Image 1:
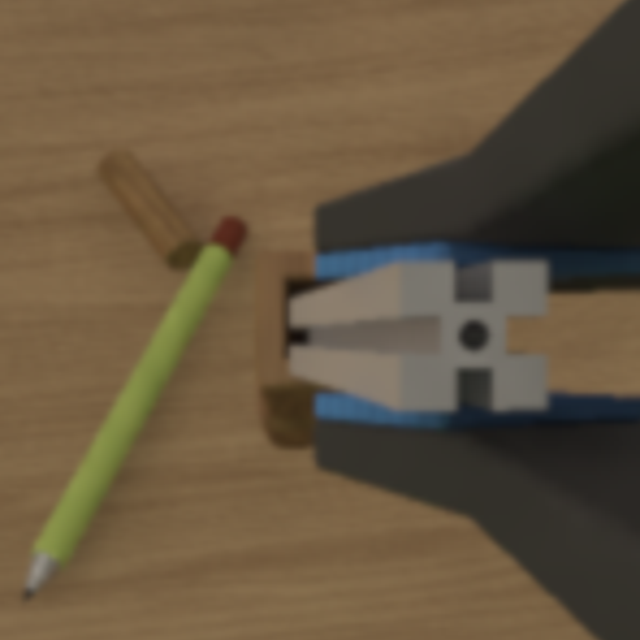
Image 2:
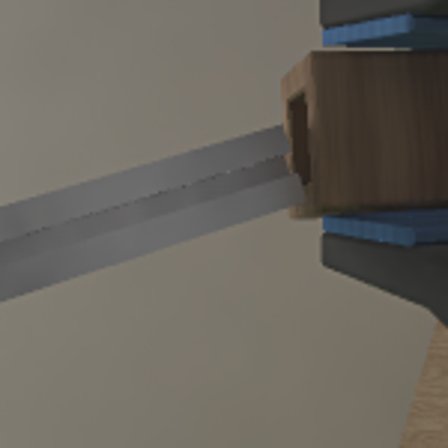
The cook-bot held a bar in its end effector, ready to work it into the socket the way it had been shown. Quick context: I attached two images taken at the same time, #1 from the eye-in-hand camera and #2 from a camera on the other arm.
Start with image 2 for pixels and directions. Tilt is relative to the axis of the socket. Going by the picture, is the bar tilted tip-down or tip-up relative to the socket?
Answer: tip-up
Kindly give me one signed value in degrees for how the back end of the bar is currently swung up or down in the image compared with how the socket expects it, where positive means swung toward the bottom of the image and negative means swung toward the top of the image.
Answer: +14°
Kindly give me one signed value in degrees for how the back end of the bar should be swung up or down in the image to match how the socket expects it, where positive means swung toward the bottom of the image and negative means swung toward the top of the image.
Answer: -14°
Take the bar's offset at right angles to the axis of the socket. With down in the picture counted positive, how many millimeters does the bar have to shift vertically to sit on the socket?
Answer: -3 mm
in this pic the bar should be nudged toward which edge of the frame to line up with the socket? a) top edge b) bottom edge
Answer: a
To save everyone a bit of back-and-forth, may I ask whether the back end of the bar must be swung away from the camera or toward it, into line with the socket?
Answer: Away
